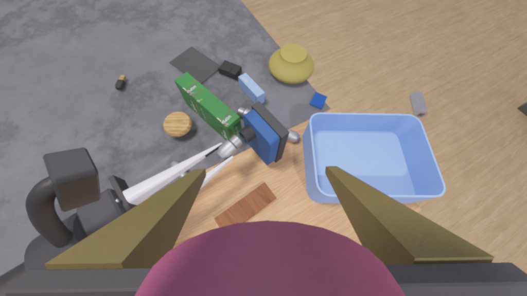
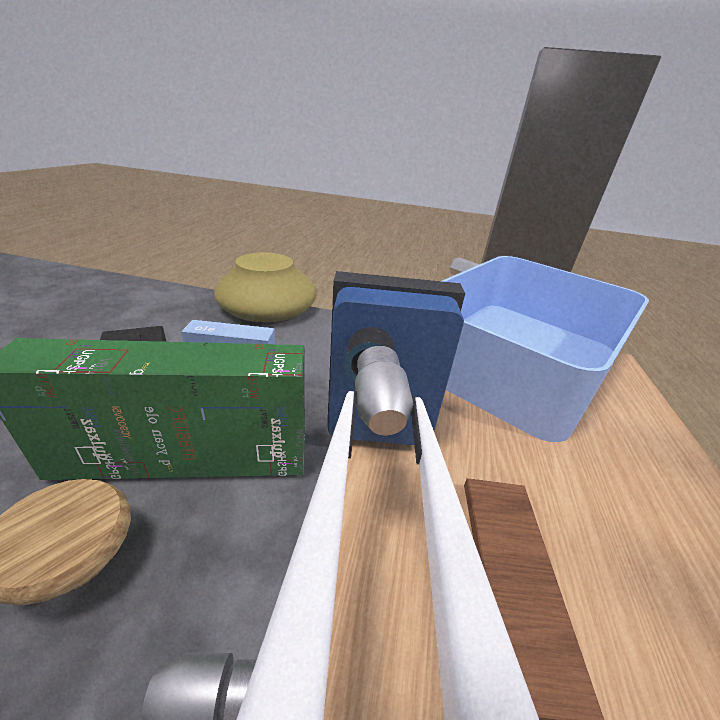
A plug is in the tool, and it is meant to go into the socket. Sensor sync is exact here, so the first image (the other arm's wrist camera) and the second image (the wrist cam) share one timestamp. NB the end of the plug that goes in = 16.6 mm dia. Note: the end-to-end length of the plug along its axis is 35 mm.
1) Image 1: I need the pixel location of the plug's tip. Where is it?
x=239, y=138
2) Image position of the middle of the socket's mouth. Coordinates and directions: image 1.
x=242, y=137
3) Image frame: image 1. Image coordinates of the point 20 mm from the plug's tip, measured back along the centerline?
x=228, y=148
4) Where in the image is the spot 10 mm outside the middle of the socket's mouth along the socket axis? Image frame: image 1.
x=237, y=141
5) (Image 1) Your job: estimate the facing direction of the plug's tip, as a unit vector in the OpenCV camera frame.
[0.69, -0.69, 0.22]
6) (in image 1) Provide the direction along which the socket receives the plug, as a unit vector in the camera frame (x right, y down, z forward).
[0.78, -0.57, 0.28]
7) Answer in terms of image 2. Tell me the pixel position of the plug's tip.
x=377, y=358
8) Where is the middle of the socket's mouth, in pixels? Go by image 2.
x=370, y=365
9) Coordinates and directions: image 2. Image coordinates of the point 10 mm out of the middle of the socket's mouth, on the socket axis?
x=369, y=378
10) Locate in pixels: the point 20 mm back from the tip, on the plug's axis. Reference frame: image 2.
x=382, y=392
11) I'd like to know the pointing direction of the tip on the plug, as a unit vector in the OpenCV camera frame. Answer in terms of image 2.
[-0.07, -0.65, 0.76]
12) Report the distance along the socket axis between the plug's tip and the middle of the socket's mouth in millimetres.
6.3 mm
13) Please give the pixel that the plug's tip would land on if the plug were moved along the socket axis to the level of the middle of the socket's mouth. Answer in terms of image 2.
x=377, y=350
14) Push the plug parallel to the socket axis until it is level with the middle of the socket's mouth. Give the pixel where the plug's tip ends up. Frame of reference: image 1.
x=243, y=135
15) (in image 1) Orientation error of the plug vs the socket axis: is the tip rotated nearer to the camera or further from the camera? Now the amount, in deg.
2.3° nearer
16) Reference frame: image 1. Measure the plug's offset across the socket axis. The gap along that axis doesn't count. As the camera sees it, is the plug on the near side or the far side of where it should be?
the near side
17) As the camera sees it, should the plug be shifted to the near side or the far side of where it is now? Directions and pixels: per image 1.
the far side
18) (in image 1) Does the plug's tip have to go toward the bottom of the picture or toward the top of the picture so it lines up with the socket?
Down
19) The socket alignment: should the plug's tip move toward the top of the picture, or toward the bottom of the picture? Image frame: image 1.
Down
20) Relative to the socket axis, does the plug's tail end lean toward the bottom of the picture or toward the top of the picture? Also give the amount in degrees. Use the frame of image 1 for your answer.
8.6° down
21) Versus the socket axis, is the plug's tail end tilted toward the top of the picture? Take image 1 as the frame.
No
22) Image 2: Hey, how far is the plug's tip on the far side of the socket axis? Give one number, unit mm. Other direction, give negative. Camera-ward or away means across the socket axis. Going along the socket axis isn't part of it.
-7.7
